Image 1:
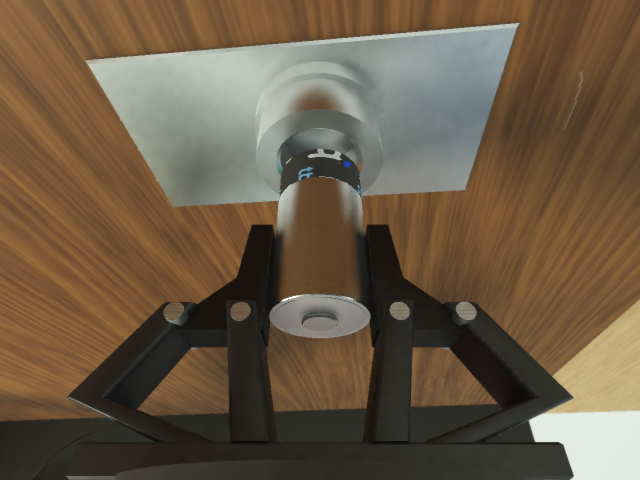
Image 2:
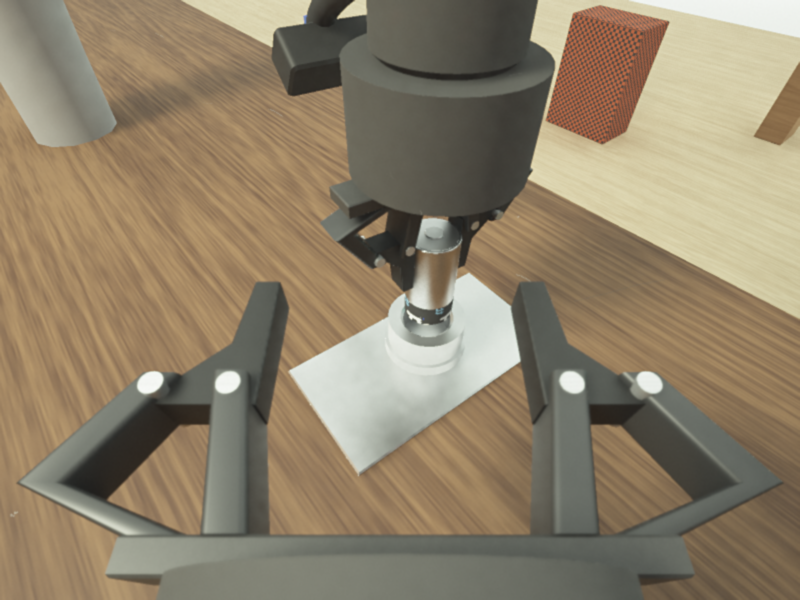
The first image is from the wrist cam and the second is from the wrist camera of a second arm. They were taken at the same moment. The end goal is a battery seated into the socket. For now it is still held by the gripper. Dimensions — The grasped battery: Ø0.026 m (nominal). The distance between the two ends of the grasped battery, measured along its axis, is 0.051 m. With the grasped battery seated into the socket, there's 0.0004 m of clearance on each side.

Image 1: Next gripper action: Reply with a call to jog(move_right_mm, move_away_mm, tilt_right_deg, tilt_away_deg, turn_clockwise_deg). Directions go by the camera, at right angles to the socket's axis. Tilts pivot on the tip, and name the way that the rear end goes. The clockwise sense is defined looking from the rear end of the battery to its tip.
jog(-0.3, 0.0, 0, 0, 0)

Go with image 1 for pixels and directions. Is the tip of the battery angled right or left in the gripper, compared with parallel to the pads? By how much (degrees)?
0°
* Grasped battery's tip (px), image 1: (320, 178)
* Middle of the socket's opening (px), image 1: (319, 164)
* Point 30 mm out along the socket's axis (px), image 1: (319, 233)
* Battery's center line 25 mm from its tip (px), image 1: (320, 239)
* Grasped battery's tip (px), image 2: (428, 307)
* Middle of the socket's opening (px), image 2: (427, 316)
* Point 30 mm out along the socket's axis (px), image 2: (430, 277)
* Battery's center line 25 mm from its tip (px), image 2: (430, 273)
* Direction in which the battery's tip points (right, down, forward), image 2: [-0.01, 0.69, 0.72]
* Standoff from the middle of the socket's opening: 7 mm
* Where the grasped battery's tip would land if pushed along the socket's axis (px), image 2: (427, 316)
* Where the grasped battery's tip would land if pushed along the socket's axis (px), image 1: (320, 163)
